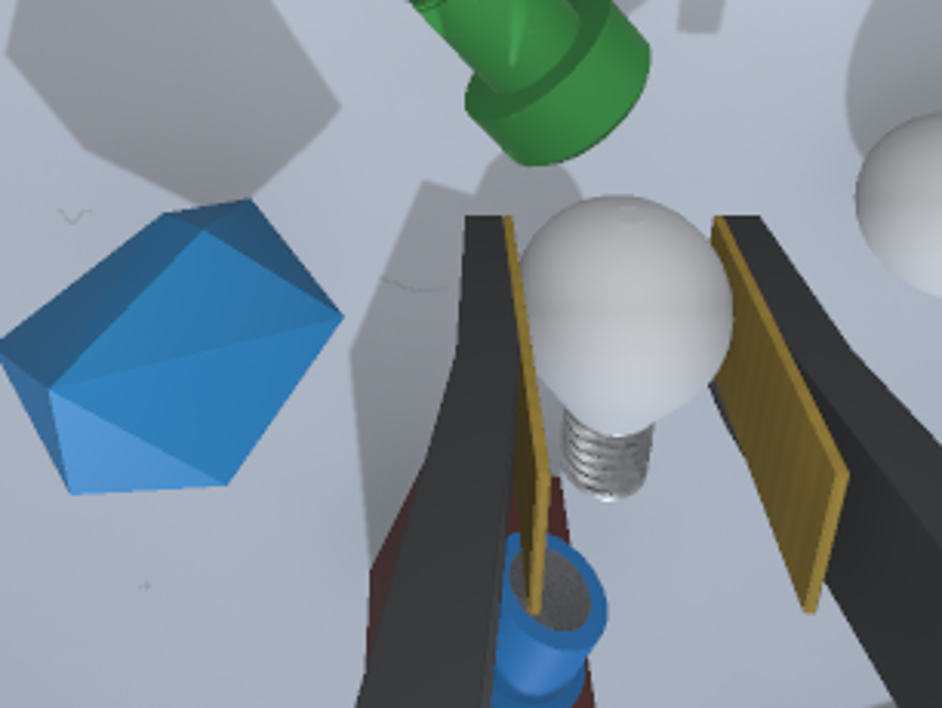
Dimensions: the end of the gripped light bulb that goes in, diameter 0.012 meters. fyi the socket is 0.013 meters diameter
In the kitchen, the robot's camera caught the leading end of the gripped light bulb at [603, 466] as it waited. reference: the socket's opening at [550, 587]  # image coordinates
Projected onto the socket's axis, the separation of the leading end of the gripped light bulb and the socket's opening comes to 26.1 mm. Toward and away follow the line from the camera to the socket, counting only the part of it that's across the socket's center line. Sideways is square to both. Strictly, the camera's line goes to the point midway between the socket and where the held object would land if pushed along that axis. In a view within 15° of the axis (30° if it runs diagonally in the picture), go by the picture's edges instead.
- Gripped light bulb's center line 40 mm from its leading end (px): [628, 221]
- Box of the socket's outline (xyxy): [509, 546, 590, 631]
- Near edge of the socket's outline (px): [531, 617]
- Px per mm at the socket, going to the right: 7.4
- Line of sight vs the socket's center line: 43 degrees
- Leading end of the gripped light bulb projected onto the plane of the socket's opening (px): [530, 586]
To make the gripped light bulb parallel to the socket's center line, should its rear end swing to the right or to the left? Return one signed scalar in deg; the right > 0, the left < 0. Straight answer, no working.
17
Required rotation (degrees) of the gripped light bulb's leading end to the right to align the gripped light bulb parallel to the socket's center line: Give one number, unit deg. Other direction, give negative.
-17
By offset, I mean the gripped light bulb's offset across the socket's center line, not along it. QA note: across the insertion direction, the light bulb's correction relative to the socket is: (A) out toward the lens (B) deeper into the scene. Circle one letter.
B
